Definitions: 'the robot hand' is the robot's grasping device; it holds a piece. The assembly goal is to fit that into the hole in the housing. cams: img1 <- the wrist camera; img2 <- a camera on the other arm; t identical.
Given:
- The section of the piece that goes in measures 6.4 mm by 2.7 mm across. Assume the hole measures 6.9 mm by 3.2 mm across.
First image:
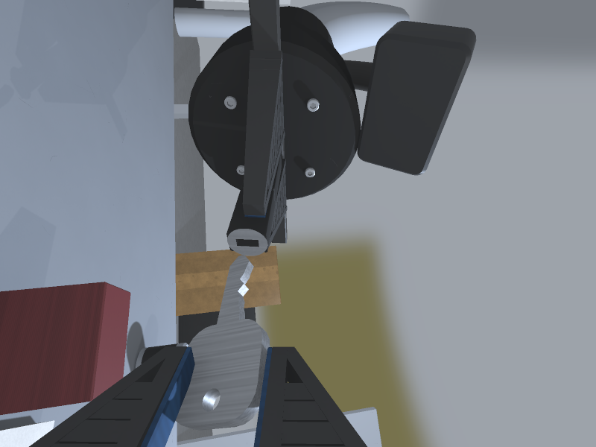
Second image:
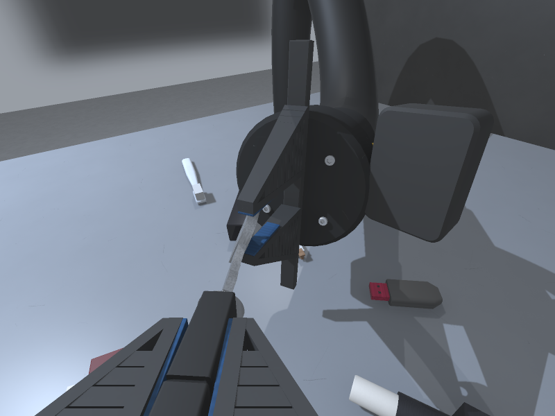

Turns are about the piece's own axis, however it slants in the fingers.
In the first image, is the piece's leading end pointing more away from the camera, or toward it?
away
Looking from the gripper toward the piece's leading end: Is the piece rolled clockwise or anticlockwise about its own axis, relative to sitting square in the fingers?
anticlockwise
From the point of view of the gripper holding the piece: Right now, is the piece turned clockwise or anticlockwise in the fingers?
anticlockwise
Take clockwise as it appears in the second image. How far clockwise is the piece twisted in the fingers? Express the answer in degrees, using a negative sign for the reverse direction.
22
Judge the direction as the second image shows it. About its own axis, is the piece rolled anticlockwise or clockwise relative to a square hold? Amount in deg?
clockwise, 22°
